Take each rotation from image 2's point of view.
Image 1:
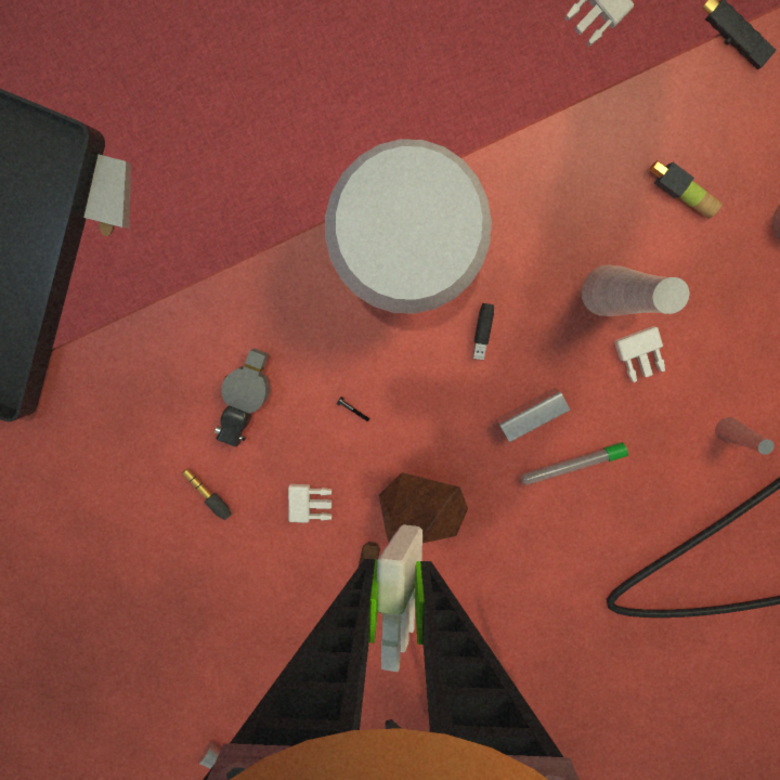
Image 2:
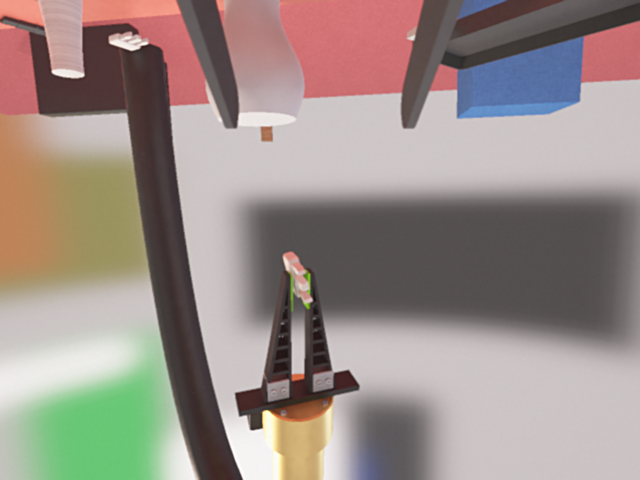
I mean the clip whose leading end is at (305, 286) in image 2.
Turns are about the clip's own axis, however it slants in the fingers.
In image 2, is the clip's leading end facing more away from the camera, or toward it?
Toward
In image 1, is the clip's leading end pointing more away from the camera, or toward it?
Away
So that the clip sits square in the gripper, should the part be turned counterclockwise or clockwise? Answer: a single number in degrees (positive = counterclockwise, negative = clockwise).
-13
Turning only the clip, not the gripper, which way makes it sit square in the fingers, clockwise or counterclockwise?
Clockwise
